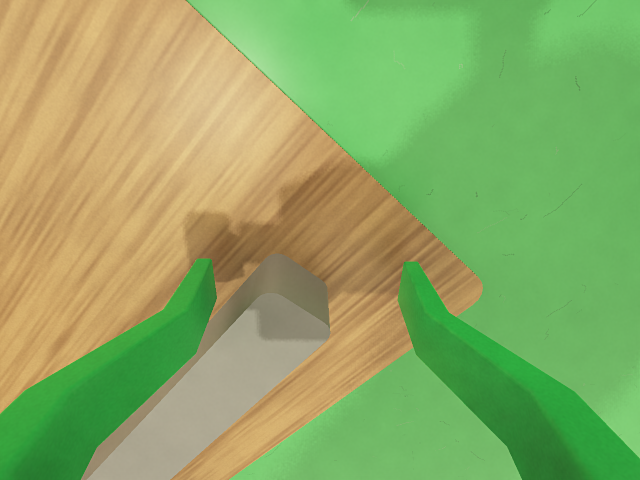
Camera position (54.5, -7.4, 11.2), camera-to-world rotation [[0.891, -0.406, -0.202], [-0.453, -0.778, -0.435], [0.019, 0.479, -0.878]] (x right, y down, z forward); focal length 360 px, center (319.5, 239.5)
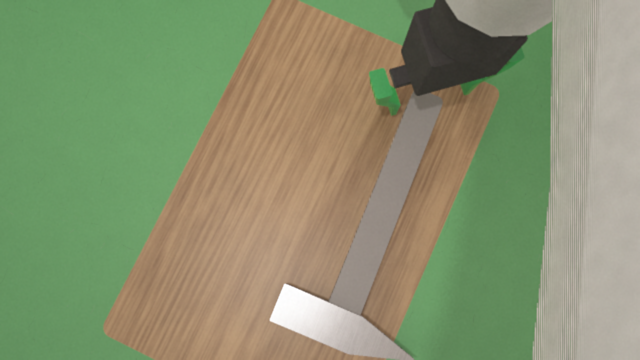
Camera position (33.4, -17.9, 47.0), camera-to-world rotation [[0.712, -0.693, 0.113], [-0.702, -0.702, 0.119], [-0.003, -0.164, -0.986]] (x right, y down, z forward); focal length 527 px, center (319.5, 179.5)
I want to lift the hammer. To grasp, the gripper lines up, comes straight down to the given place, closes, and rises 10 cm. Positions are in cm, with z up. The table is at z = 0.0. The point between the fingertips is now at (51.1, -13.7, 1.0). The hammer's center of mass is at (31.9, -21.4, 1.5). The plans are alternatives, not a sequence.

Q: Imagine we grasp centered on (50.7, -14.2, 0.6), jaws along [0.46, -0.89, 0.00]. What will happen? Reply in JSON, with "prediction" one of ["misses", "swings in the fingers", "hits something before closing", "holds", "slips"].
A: {"prediction": "swings in the fingers"}

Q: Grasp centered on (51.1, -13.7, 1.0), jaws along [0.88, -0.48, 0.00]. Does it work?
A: No.

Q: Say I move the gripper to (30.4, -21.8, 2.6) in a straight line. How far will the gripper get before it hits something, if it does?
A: About 17.4 cm
